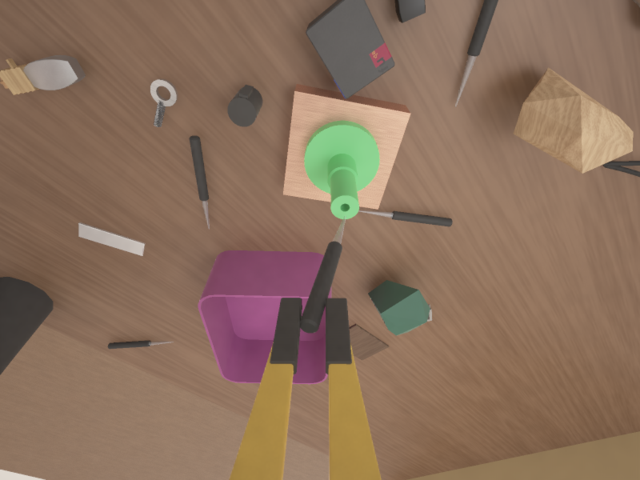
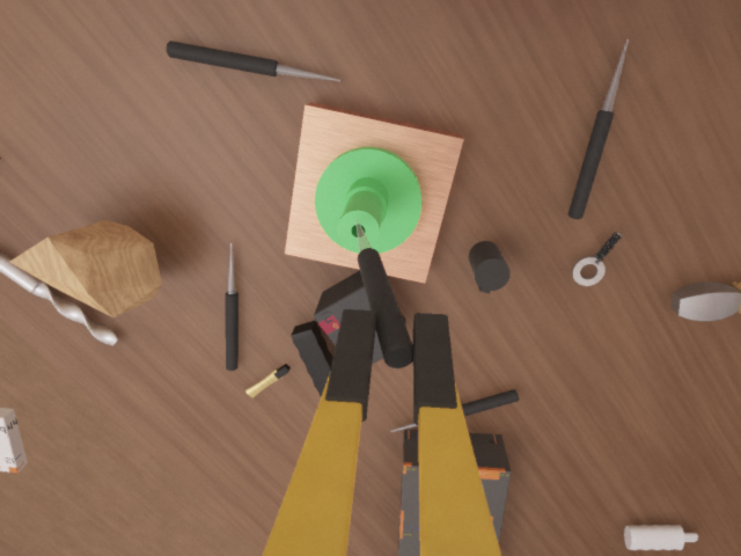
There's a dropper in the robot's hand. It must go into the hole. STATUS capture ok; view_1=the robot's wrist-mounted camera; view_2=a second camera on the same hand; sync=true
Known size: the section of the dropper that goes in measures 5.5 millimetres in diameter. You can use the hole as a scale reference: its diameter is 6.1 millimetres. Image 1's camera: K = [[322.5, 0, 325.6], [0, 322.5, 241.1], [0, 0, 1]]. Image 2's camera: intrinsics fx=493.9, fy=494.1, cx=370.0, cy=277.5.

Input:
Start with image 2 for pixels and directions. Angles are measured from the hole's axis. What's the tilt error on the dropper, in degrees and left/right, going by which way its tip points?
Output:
13° left
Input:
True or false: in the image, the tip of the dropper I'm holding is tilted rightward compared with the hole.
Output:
False
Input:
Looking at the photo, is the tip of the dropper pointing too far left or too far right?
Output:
It's pointing too far left.
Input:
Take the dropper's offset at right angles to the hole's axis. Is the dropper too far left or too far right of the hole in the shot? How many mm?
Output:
Left, 1.7 mm
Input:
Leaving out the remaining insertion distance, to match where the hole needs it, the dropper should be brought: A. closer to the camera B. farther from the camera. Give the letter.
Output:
B
